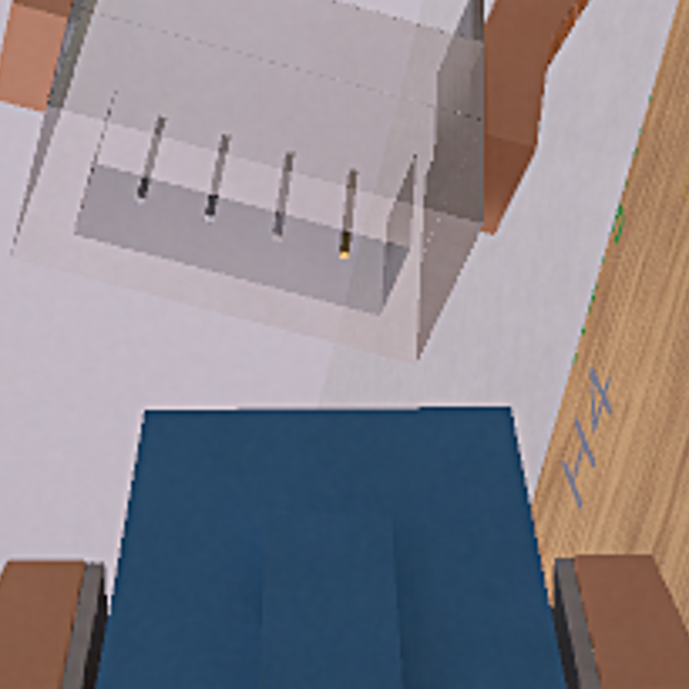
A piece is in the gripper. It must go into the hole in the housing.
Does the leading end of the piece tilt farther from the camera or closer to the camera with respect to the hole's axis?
Farther
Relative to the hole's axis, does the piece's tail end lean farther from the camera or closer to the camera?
Closer
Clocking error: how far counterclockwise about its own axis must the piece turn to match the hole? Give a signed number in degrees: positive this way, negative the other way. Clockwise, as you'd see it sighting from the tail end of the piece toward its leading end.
-17
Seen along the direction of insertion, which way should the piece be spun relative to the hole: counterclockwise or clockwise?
It should be spun clockwise.
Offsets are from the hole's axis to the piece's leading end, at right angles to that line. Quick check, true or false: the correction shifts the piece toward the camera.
True
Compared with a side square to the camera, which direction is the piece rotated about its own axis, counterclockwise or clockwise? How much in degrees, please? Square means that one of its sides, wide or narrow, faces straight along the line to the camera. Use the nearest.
0°
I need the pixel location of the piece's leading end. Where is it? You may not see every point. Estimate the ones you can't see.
(328, 455)
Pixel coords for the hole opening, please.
(240, 241)
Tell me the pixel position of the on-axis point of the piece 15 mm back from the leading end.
(329, 602)
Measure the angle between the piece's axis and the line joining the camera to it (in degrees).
37
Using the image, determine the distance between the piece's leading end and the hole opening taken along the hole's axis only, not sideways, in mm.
18
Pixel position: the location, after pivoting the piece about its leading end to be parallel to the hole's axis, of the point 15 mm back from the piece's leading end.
(308, 646)
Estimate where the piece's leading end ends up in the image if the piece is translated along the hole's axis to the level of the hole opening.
(346, 270)
